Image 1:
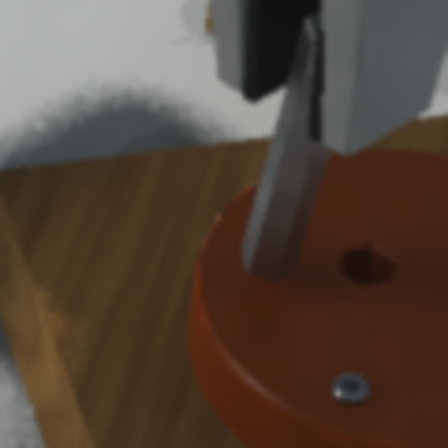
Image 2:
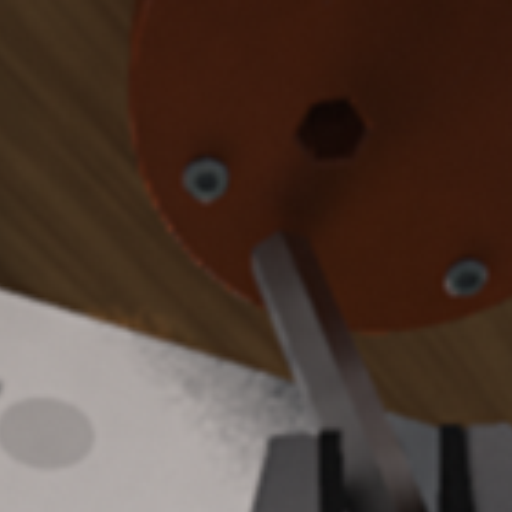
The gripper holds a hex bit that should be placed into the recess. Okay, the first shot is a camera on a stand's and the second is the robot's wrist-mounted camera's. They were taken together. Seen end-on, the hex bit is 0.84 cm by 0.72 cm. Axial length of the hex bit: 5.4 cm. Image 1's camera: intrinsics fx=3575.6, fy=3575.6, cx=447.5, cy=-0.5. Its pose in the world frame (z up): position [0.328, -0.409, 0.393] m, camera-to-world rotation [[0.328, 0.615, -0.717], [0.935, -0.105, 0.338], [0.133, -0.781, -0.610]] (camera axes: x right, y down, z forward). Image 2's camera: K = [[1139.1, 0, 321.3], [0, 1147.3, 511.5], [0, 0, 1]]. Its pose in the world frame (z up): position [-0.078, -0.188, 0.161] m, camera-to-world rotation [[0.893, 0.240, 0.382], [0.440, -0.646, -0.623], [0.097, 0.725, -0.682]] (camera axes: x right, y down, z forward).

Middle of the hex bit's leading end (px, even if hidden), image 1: [267, 262]
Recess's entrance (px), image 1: [366, 263]
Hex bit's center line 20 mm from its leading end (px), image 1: [290, 180]
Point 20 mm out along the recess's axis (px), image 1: [383, 162]
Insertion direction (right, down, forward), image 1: [-0.13, 0.78, 0.61]
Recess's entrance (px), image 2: [332, 133]
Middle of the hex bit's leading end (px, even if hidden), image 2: [280, 254]
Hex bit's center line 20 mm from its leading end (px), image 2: [323, 360]
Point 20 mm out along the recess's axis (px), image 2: [351, 225]
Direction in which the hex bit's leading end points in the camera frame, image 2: [-0.28, -0.75, 0.60]
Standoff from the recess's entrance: 0.3 cm
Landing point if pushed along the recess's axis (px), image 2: [278, 239]
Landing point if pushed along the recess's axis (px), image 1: [265, 278]
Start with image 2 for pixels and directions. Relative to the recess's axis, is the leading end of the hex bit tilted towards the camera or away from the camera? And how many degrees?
6 deg towards
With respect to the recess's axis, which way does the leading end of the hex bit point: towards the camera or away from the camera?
Towards
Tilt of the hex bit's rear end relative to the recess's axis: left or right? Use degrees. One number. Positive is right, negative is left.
+10
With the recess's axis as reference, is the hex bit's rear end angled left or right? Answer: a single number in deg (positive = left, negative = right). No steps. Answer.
-10
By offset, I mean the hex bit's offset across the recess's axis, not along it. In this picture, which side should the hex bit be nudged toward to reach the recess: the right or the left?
It should be nudged toward the right.
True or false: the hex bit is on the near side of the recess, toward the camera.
False
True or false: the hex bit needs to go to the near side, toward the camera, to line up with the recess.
True
